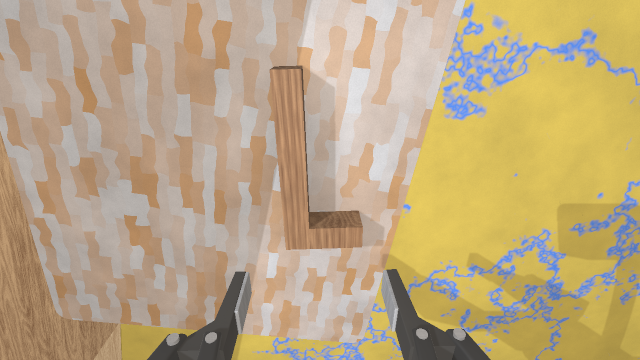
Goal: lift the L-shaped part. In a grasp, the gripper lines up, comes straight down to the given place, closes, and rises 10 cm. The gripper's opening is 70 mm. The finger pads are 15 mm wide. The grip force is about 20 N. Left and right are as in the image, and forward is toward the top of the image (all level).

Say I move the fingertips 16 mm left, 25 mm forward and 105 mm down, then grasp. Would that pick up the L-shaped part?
Yes.
